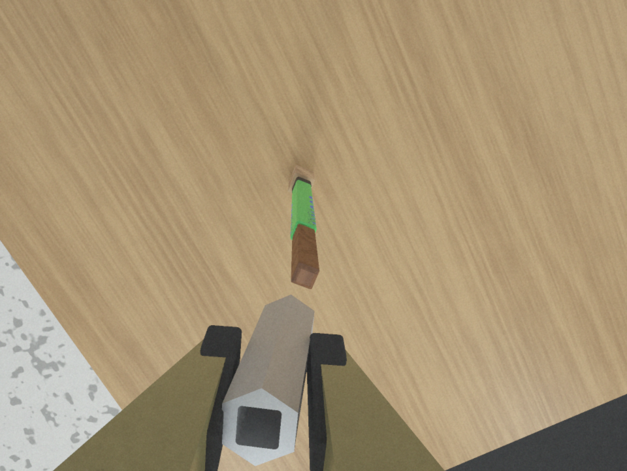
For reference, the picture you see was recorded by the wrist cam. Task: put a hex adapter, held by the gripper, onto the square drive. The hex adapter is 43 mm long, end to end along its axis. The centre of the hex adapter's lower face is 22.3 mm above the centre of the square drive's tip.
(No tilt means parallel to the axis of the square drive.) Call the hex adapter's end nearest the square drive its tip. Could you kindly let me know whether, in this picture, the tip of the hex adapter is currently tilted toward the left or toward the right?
The tip is tilted toward the right.
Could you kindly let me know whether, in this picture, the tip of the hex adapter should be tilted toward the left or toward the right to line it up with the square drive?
The tip should be tilted toward the left.
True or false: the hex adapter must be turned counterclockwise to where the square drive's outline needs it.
False
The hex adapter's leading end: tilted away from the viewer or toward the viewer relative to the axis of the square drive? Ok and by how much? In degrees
away, 4 degrees
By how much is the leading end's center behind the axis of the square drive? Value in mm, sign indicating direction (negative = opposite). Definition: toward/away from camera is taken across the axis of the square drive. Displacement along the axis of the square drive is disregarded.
2.1
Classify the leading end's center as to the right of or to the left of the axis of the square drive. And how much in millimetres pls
left, 4.2 mm
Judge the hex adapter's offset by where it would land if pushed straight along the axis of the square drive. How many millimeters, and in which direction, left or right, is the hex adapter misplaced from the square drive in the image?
4.2 mm, left
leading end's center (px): (288, 321)
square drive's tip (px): (305, 277)
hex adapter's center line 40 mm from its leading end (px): (261, 416)
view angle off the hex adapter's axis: 23 degrees
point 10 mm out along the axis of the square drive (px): (305, 291)
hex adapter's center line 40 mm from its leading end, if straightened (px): (284, 433)
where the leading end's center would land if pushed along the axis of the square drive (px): (289, 284)
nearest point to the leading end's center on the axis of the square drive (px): (306, 312)
